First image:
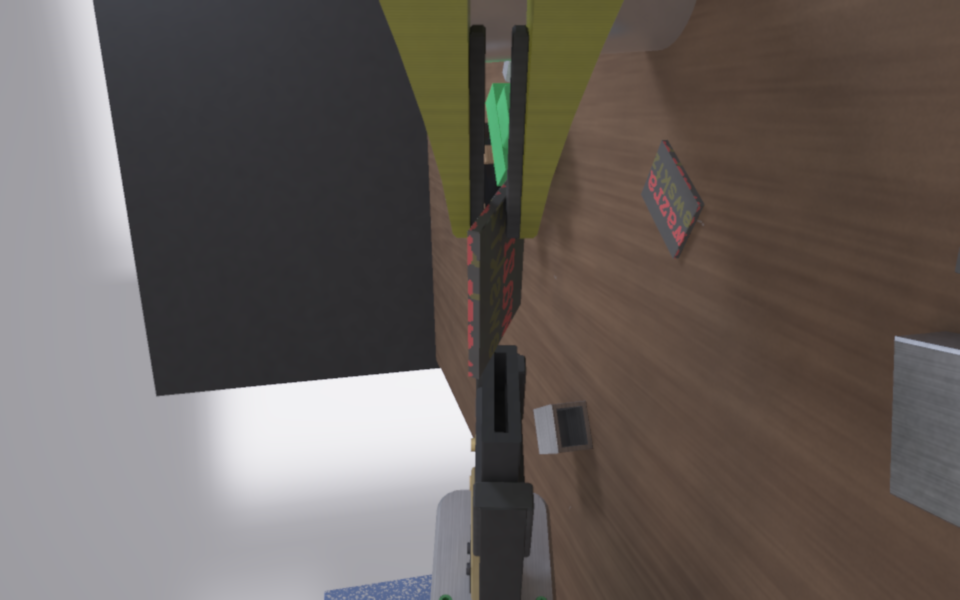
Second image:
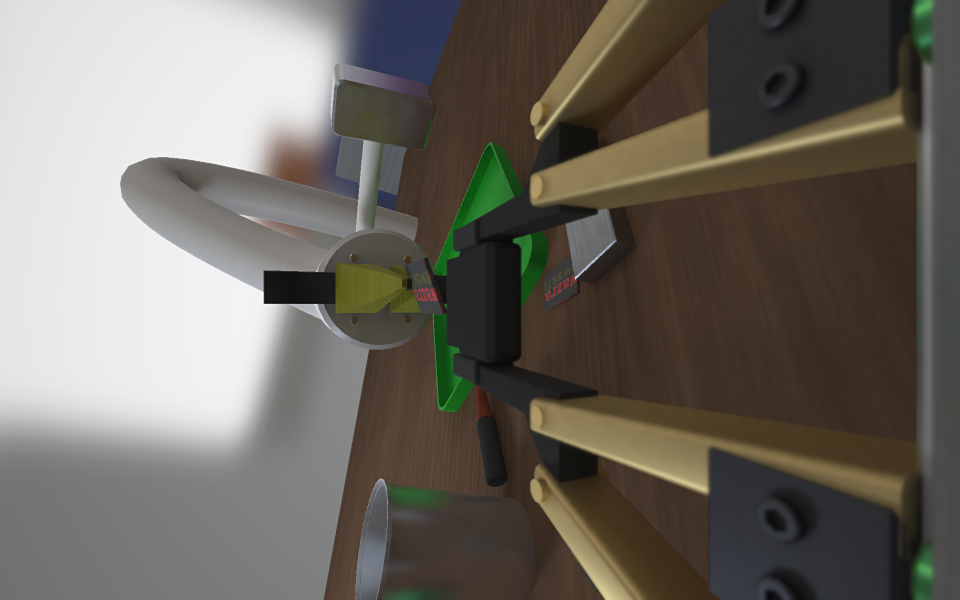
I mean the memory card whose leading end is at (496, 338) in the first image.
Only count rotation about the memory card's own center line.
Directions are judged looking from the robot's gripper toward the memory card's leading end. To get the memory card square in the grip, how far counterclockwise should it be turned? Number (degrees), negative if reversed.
+21
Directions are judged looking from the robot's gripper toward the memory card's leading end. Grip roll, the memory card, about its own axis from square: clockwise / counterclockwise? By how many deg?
21° clockwise
